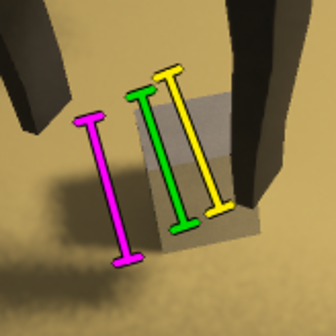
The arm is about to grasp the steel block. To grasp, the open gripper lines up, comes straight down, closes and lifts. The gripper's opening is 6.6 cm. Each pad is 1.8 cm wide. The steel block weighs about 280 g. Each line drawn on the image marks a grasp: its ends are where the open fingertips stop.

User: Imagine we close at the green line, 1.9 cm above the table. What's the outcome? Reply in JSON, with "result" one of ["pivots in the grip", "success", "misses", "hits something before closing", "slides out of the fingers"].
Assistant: {"result": "success"}
